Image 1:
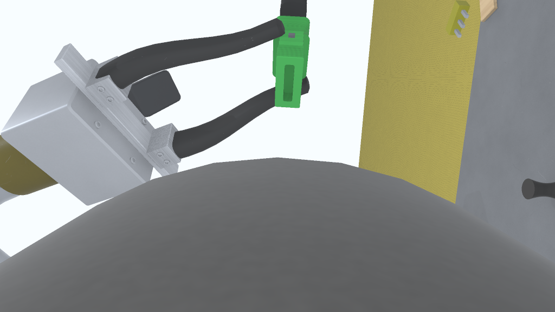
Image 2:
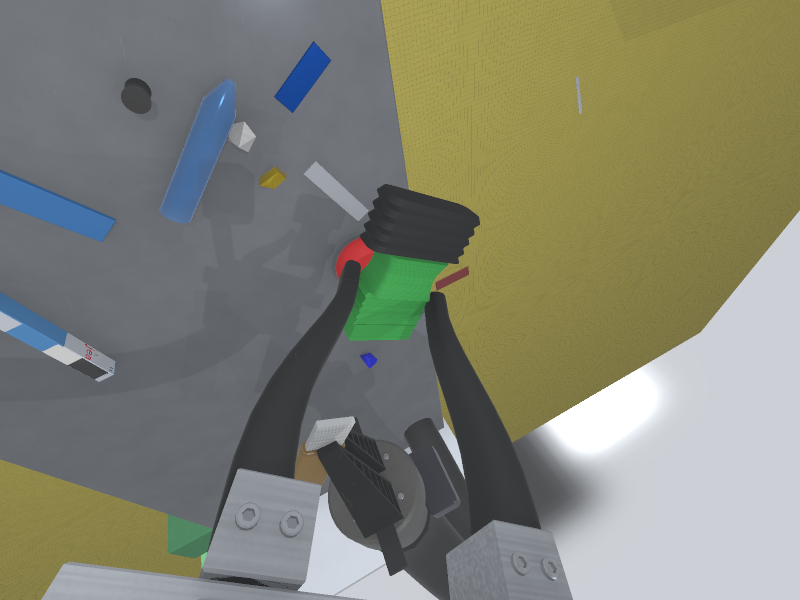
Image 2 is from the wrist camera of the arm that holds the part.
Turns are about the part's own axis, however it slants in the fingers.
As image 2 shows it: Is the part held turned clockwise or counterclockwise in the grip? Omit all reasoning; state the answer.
Counterclockwise
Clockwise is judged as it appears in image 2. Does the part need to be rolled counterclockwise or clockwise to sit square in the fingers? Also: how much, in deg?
25 degrees clockwise
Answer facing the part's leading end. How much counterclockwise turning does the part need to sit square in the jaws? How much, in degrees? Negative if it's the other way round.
25
